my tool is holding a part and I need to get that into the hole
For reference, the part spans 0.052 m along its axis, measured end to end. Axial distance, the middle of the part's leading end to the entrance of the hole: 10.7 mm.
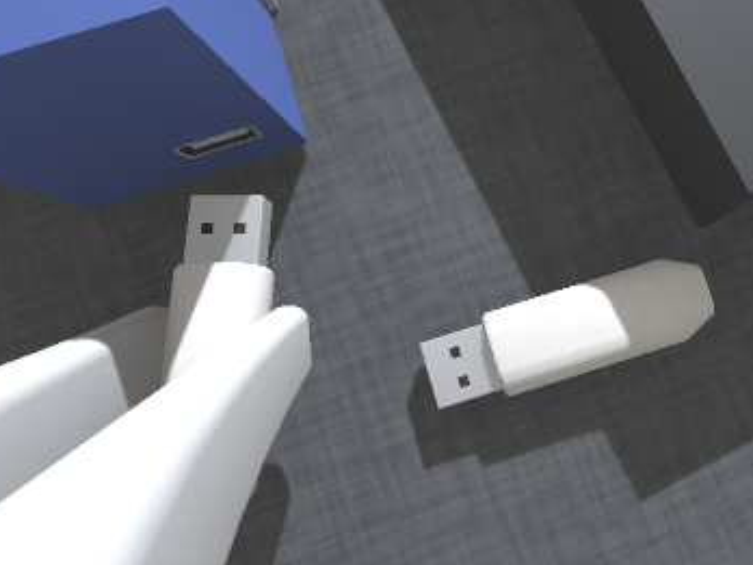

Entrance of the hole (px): (219, 142)
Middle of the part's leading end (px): (232, 199)
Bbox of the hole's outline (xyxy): [177, 127, 259, 156]
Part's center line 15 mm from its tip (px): (223, 287)
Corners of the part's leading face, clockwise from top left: (190, 194), (263, 194), (273, 203), (202, 203)
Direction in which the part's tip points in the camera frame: [0.00, -0.97, 0.23]
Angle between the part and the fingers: 62.1 degrees
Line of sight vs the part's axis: 73.3 degrees
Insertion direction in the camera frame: [-0.31, -0.95, 0.11]
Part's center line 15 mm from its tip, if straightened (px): (256, 284)
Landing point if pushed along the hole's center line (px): (215, 139)
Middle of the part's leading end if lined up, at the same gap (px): (235, 201)
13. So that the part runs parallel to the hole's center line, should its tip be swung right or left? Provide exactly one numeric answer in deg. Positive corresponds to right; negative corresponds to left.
-19.2
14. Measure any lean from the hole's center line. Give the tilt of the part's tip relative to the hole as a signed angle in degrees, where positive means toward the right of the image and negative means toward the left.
+19.2°
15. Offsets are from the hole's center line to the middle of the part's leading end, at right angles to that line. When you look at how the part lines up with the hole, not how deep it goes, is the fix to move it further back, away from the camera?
Yes
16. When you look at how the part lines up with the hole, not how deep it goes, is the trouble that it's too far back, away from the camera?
No
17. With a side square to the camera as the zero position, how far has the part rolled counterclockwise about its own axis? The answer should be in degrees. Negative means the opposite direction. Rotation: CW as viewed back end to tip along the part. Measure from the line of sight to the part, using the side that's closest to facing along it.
23.5
